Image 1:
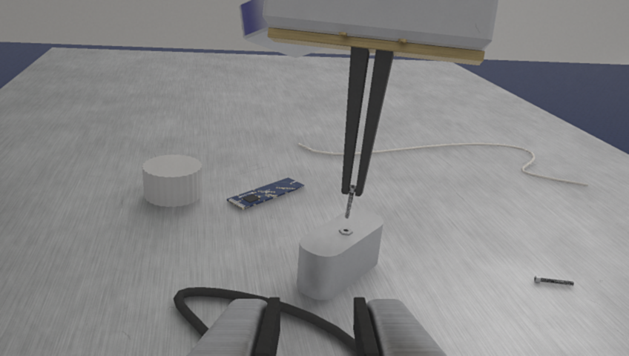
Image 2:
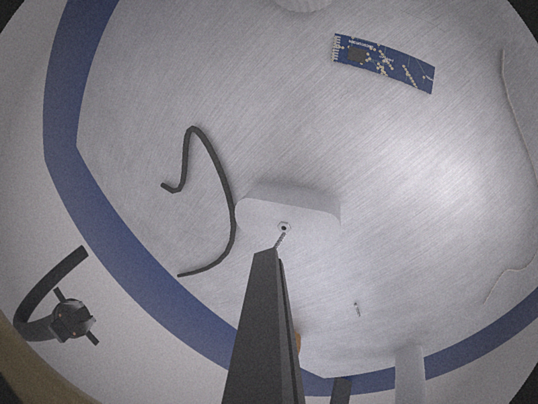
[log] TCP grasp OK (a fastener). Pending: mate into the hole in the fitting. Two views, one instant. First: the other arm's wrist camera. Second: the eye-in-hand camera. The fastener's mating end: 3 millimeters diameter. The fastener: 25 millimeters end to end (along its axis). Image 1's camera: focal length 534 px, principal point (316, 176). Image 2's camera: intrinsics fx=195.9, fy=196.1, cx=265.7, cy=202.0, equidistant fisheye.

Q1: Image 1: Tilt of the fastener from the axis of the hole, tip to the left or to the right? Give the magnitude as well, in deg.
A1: Left, 3.6°
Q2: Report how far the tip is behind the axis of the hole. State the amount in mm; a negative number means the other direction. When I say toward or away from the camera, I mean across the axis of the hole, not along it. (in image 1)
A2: 2.9
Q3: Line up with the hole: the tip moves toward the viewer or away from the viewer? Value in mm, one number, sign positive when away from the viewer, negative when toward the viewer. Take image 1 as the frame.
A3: -2.9
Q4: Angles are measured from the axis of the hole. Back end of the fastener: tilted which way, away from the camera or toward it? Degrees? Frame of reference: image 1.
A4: Toward the camera, 13.9°
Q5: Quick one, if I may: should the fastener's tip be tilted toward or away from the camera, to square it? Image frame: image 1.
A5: Toward
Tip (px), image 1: (346, 217)
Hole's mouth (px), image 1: (345, 230)
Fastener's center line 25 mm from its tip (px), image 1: (352, 186)
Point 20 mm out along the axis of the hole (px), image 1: (349, 202)
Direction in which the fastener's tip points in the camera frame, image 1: [-0.11, 0.78, 0.61]
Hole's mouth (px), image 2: (283, 228)
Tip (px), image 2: (284, 233)
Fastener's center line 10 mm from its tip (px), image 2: (277, 245)
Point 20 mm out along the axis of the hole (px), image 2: (274, 247)
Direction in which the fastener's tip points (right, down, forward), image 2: [0.47, -0.54, 0.69]
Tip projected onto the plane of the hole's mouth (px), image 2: (287, 226)
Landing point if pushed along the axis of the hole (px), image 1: (345, 228)
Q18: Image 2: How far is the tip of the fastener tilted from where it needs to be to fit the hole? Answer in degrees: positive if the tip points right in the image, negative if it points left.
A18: +7.1°
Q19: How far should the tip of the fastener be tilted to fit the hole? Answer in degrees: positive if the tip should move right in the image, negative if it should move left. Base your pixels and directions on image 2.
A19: -7.1°
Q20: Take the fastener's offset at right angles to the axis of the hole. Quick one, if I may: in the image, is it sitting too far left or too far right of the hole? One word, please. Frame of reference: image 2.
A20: right
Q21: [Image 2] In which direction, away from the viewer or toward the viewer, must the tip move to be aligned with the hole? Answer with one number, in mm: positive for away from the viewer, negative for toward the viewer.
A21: 2.3
